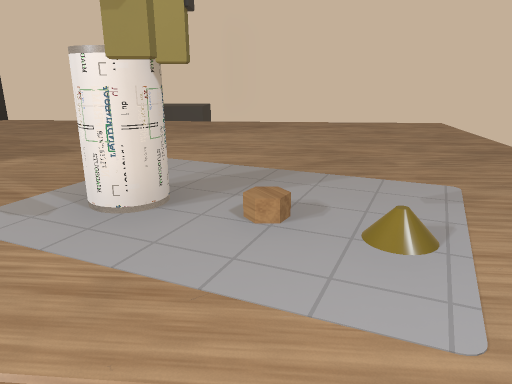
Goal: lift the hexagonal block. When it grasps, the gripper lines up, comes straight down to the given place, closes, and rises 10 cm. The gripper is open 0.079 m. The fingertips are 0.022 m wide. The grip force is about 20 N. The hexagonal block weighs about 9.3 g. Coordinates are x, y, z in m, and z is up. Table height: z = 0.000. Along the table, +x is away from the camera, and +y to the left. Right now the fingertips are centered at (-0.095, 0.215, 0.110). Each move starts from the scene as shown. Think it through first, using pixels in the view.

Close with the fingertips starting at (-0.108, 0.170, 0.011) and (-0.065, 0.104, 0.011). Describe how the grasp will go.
Open fingertips: (229, 217) and (319, 197)
Their height above the table: 0.011 m
Way in: clear.
The fingers overlap it by 0.008 m from their tips.
Width at the pads: 0.030 m
Once gripped, the pads press on it head-on.
Weight: about 9.3 g
Center of mass: (267, 204), 0.010 m horizontally from the middle of where it's gripped
The pads can hold that.
Answer: It's held firmly, and lifts cleanly.

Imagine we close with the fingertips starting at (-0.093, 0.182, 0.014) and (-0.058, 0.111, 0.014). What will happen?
Open fingertips: (214, 206) and (309, 192)
Their height above the table: 0.014 m
Way in: clear.
The fingers overlap it by 0.005 m from their tips.
Width at the pads: 0.031 m
Once gripped, the pads press on it head-on.
Weight: about 9.3 g
Center of mass: (267, 204), 0.000 m horizontally from the middle of where it's gripped
The pads can hold that.
Answer: It's held firmly, and lifts cleanly.
